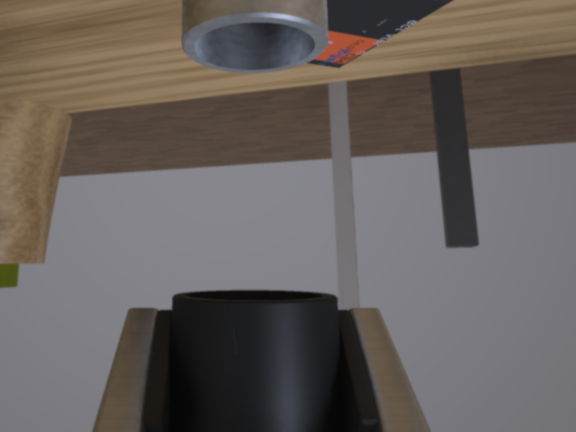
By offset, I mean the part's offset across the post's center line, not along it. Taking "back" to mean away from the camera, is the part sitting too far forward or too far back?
too far back
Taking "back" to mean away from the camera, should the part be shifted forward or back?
forward
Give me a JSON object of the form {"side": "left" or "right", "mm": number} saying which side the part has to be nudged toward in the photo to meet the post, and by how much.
{"side": "right", "mm": 0.6}
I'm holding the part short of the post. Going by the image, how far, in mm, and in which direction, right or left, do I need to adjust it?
0.6 mm, right
